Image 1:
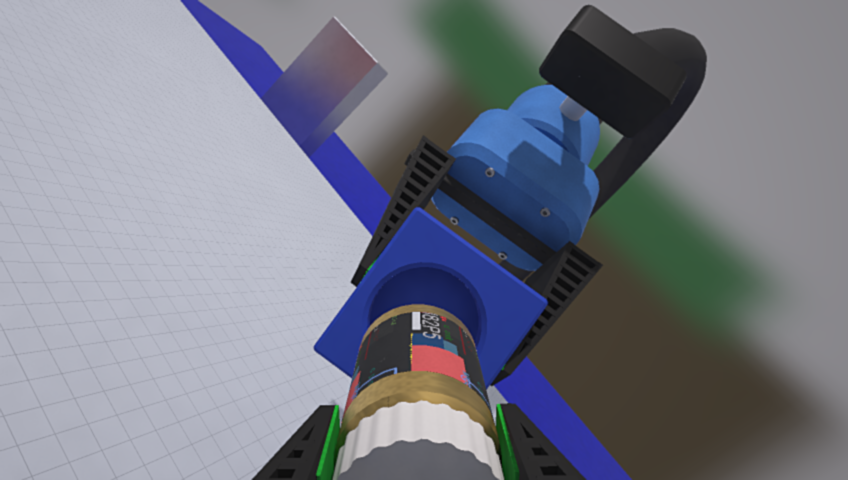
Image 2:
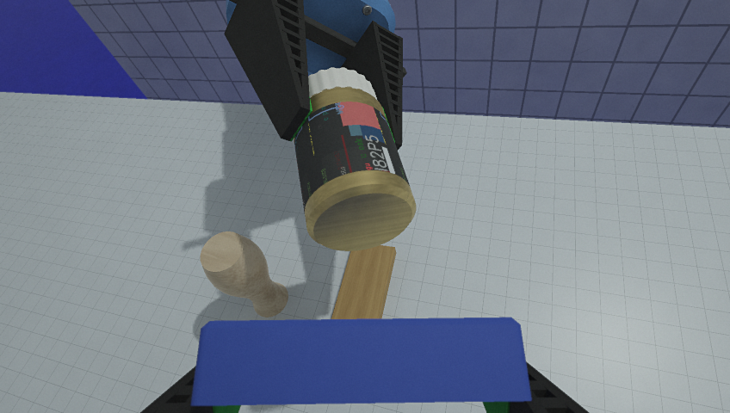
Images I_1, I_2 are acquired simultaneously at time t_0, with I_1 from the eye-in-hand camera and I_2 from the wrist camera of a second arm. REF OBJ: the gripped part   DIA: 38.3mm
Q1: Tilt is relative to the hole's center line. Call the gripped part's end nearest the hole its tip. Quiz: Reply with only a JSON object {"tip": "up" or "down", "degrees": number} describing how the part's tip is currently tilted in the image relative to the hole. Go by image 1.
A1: {"tip": "up", "degrees": 18}

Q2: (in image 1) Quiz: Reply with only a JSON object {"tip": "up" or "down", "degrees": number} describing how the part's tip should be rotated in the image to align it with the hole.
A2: {"tip": "down", "degrees": 18}

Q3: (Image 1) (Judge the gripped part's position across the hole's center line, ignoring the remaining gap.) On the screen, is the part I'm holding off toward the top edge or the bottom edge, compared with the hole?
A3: bottom

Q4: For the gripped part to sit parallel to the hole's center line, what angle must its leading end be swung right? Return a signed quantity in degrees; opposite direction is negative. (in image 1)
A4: 1

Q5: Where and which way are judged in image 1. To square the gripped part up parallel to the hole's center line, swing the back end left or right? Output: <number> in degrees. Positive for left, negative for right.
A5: 1

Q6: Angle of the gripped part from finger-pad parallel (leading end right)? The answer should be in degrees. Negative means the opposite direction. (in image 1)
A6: 0

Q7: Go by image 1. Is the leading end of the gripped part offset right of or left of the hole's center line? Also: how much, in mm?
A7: Left, 2 mm
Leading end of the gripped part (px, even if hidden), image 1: x=417, y=355
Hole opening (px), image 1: x=424, y=325
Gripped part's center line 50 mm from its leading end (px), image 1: x=418, y=467
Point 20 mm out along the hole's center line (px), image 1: x=424, y=332
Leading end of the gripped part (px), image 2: x=363, y=224
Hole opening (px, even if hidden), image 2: x=369, y=331
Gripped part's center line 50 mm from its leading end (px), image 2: x=339, y=125
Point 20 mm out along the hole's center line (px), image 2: x=368, y=264
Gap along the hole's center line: 35 mm
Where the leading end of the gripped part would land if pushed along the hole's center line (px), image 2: x=364, y=332
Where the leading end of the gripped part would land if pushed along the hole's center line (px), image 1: x=418, y=338

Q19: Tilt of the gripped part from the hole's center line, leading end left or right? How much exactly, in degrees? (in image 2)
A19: Right, 11 degrees

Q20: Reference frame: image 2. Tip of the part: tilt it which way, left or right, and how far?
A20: 11° to the left

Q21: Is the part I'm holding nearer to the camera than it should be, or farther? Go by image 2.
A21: It's farther than it should be.

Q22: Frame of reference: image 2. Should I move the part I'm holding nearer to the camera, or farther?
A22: I should move it nearer.
